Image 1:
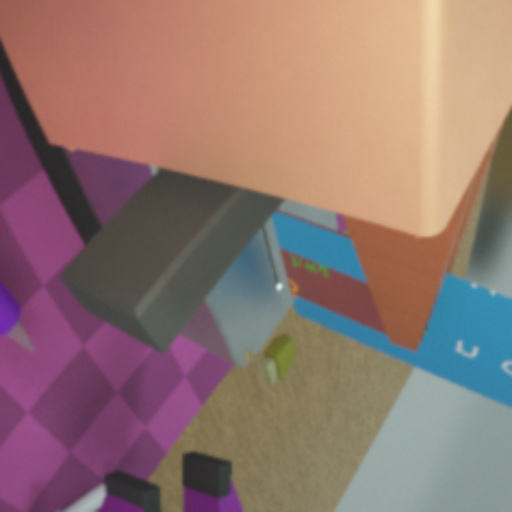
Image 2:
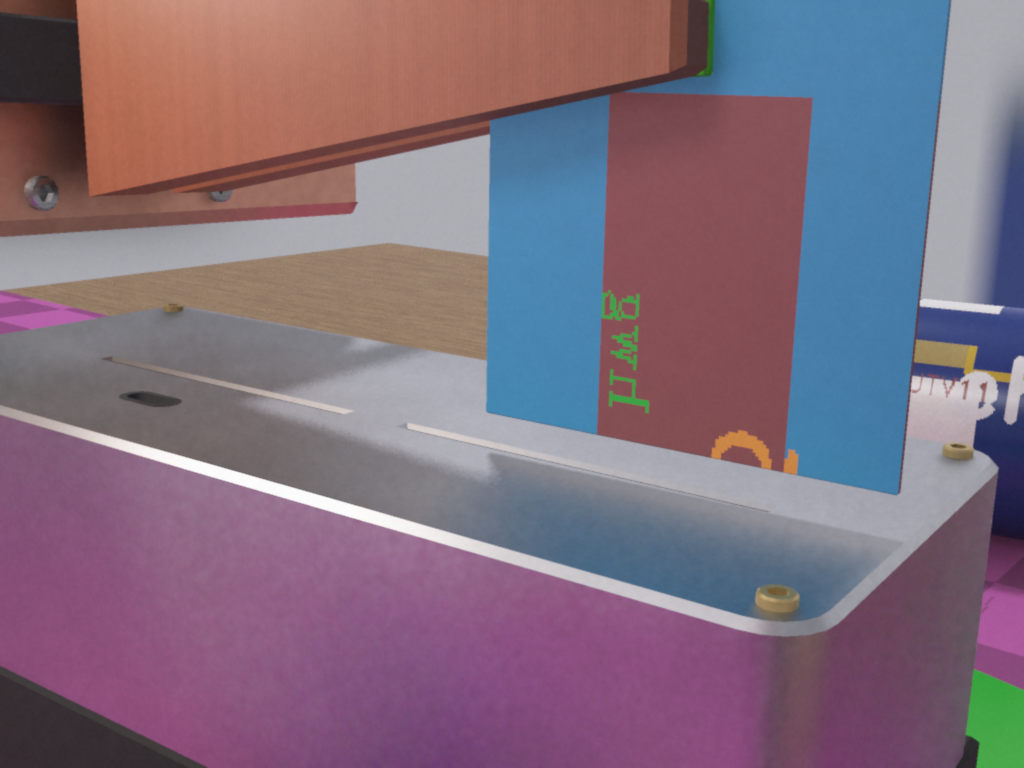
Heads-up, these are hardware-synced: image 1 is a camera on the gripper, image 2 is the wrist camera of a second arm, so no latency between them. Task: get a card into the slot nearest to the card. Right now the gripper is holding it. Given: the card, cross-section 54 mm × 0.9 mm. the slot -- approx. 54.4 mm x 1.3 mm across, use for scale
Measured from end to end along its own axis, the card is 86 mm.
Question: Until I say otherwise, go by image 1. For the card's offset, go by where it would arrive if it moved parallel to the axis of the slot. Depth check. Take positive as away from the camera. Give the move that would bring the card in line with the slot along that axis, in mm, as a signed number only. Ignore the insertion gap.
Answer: -12
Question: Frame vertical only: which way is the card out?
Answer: Toward the bottom
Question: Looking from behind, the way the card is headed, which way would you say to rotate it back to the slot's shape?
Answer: Clockwise.
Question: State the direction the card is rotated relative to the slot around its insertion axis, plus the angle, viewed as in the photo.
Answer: counterclockwise, 2°
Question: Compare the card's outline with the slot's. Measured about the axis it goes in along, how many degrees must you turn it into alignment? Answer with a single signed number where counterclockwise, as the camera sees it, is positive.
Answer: -2 degrees
